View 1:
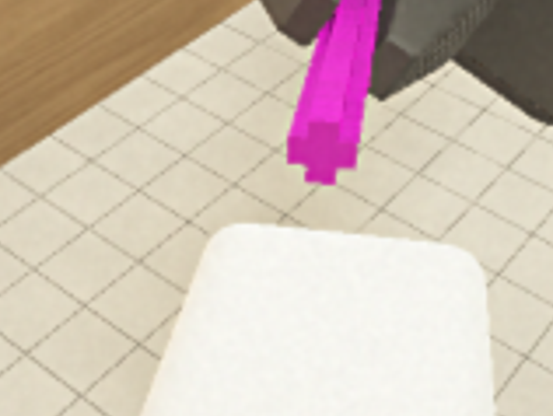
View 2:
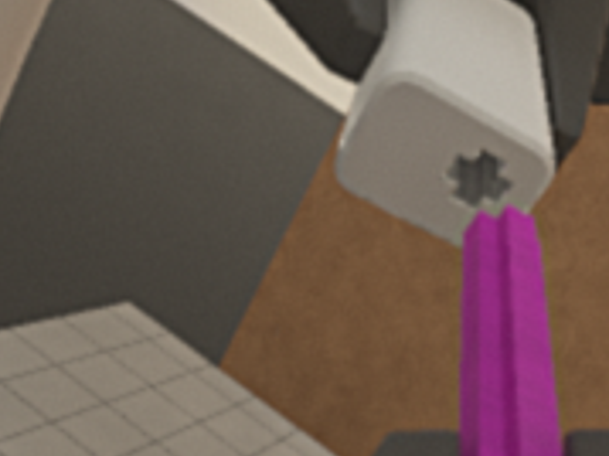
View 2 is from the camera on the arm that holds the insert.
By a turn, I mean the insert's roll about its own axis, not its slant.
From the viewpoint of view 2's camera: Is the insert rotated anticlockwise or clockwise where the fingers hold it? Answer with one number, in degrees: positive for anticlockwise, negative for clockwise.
-31
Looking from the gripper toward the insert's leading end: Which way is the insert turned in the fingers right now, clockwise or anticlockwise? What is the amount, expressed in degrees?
31° clockwise
